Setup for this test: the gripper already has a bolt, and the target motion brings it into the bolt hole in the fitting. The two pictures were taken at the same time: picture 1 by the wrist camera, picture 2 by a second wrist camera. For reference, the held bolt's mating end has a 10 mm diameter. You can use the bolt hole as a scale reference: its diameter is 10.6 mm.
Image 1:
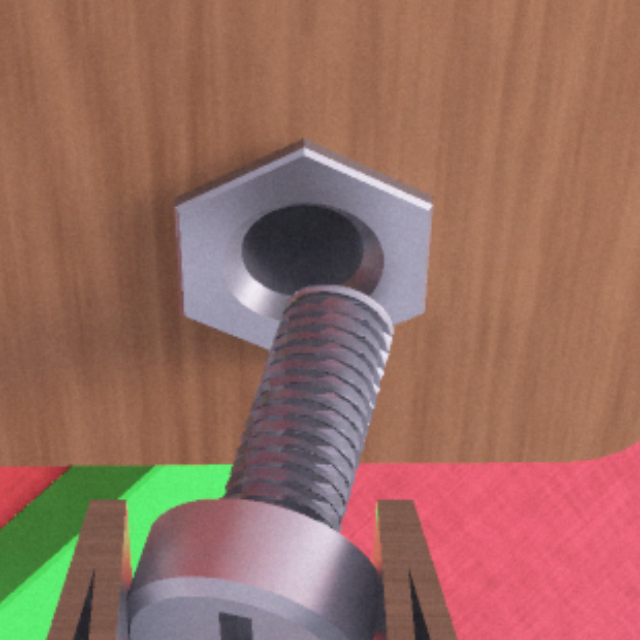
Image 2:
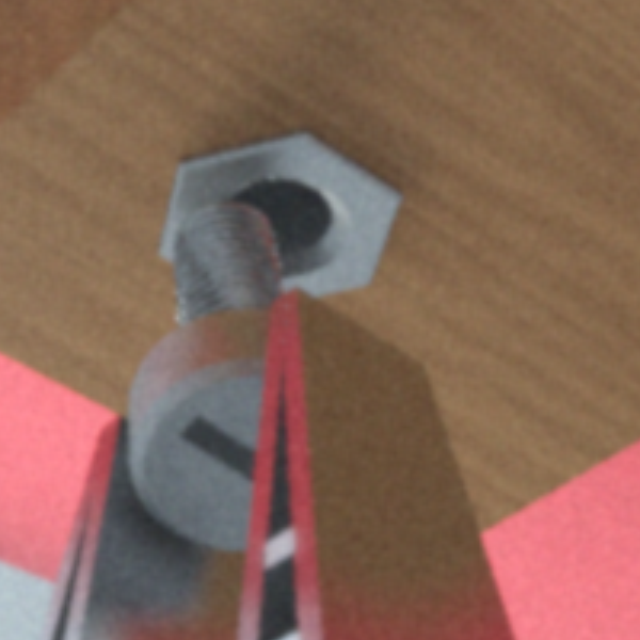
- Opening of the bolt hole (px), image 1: [302, 264]
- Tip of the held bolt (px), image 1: [339, 319]
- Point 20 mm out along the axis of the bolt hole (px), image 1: [308, 437]
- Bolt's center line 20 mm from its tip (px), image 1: [282, 508]
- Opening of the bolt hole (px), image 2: [279, 229]
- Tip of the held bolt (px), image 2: [223, 243]
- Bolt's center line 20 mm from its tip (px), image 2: [239, 363]
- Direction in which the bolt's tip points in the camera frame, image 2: [-0.08, -0.49, 0.87]
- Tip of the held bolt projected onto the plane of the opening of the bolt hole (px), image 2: [224, 225]
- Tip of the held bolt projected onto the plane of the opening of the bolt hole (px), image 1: [338, 300]
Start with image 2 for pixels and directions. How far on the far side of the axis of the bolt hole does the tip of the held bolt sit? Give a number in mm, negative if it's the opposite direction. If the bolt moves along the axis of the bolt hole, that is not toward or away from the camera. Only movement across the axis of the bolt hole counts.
-0.5
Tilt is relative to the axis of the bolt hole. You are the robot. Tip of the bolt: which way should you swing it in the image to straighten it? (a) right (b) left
a
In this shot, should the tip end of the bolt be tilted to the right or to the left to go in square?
It should be tilted to the right.
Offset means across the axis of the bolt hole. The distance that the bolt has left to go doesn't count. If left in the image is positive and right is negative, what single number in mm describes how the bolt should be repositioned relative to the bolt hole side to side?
-5.3 mm
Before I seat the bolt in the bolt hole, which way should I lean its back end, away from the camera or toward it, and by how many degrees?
Away from the camera, by 15.5 degrees.
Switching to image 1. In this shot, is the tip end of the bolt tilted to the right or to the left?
It's tilted to the right.
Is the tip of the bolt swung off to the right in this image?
Yes.
